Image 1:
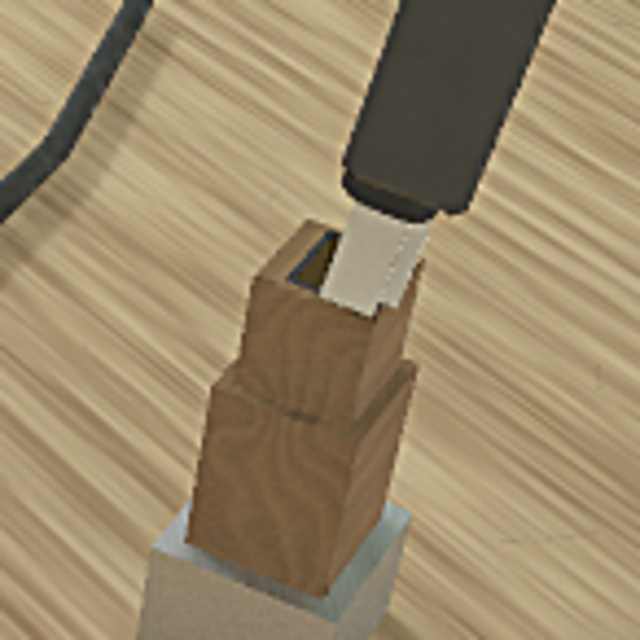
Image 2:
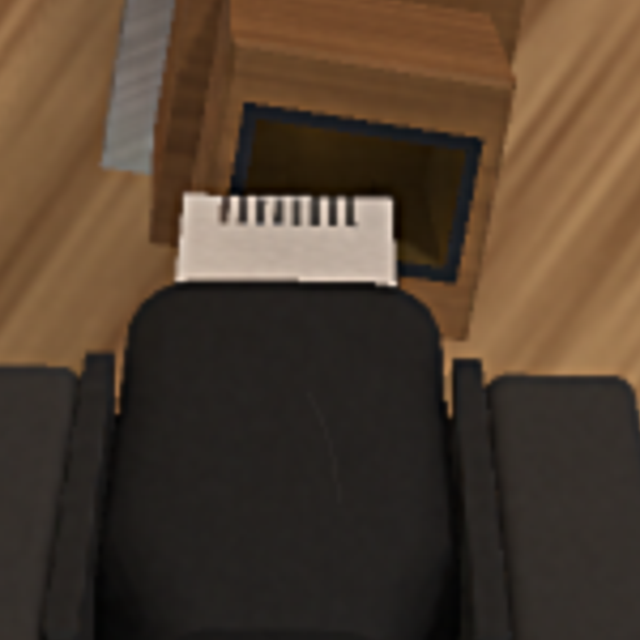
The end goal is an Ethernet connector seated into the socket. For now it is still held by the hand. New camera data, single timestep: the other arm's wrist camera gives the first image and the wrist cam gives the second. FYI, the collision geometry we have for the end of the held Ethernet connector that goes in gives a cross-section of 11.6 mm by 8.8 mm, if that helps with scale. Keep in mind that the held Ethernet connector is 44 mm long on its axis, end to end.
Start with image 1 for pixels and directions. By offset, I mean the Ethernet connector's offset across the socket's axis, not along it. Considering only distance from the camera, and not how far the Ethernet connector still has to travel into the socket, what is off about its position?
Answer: It is too close to the camera

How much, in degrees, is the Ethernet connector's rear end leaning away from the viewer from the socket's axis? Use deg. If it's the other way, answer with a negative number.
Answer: -3

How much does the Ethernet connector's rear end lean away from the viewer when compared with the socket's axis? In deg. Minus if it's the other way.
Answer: -3

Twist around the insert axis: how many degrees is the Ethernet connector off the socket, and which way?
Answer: 9°, counterclockwise

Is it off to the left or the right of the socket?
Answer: right

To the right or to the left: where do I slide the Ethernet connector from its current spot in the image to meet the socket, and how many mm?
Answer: To the left, 2 mm

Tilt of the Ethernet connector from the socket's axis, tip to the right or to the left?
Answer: Left

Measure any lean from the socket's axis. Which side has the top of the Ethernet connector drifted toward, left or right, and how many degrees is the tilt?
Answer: Right, 7°
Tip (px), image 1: x=357, y=281
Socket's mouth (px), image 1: x=340, y=266
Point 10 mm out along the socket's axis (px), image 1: x=355, y=195
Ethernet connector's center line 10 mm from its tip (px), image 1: x=383, y=214
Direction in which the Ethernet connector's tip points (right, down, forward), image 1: [-0.21, 0.69, 0.70]
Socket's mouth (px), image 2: x=351, y=193
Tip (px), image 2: x=286, y=248
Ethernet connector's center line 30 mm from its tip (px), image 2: x=279, y=529
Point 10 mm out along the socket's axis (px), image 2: x=361, y=249
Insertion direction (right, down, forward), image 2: [-0.08, -0.21, 0.97]
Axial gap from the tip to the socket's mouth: 1 mm
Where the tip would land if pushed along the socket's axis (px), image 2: x=286, y=242
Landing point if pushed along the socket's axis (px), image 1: x=356, y=288

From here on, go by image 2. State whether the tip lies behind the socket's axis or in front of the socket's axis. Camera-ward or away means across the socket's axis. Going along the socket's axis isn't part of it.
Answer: Behind

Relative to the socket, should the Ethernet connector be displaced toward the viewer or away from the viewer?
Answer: Toward the viewer
